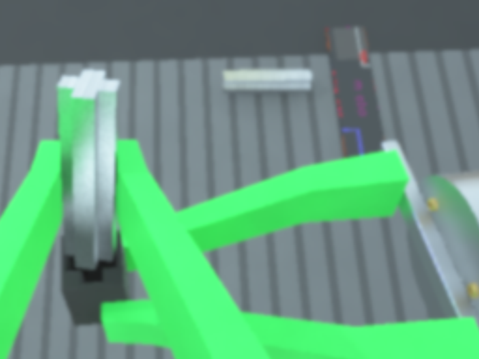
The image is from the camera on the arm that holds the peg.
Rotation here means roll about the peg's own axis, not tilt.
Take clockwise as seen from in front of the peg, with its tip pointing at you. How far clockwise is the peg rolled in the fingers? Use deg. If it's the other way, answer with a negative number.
-12

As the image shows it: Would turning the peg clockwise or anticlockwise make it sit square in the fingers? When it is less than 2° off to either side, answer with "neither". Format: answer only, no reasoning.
anticlockwise
